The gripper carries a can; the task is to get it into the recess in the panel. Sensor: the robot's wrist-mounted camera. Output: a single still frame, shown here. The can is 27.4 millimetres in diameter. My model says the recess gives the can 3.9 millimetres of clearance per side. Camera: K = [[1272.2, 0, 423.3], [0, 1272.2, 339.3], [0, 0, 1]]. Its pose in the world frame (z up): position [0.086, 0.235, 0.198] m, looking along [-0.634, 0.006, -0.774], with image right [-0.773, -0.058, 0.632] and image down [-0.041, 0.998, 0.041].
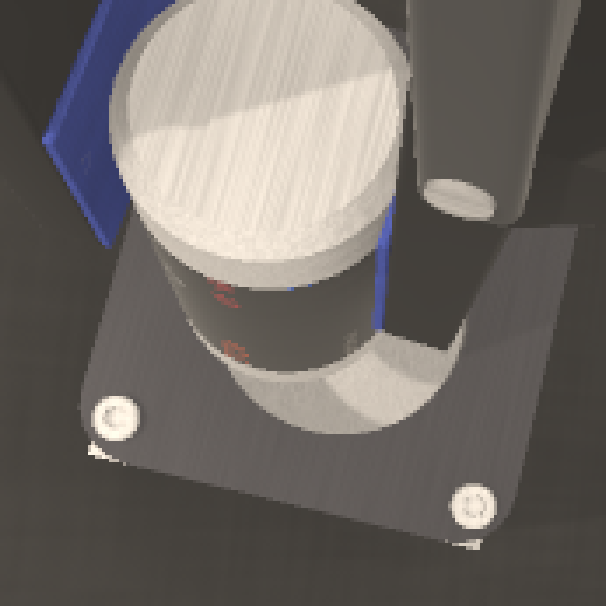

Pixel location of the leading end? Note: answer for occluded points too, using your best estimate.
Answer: (291, 279)

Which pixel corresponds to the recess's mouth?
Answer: (341, 306)

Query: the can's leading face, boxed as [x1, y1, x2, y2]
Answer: [198, 192, 384, 369]

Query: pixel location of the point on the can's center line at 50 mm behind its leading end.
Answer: (264, 107)

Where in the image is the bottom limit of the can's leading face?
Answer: (290, 370)

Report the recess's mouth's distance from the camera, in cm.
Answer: 17.4 cm

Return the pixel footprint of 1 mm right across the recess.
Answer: 7.3

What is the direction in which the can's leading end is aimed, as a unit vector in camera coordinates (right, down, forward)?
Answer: [-0.05, 0.26, 0.97]

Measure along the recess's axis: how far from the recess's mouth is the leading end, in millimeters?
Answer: Hard to tell from nearly end-on: roughly 9 to 28 mm. A side view would help.

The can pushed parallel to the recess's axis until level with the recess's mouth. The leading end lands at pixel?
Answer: (291, 296)

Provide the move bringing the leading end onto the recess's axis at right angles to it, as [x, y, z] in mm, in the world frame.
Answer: [-5.7, 0.9, 3.9]

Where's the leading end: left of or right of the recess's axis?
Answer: Left

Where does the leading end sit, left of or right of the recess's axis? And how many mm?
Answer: Left, 7 mm

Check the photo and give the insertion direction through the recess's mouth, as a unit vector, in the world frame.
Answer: [-0.55, 0.13, -0.83]

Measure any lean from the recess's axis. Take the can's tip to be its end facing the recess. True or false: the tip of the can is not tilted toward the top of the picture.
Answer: True

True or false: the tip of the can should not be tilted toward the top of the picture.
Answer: False

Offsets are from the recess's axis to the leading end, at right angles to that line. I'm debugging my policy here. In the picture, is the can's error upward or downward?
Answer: Upward

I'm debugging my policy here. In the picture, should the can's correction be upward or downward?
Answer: Downward
